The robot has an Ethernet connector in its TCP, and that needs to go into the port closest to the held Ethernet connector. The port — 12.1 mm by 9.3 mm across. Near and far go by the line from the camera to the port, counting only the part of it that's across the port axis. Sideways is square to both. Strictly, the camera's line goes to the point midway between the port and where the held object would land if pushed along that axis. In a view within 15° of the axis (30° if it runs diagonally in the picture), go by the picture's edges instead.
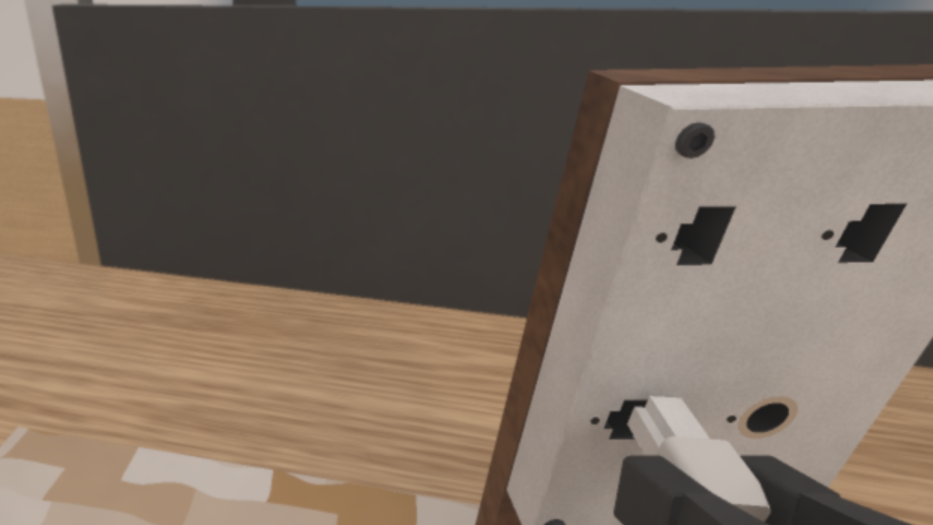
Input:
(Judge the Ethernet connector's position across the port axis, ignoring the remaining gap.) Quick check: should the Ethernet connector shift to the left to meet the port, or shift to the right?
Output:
It should shift to the left.
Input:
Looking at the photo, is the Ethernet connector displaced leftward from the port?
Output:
No
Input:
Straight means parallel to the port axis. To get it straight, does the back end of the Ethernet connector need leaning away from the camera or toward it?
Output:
Away from the camera
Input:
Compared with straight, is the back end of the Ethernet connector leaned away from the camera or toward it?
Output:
Toward the camera
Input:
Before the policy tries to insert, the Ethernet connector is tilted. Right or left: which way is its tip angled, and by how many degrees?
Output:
Right, 5 degrees
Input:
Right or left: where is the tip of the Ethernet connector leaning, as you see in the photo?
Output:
right
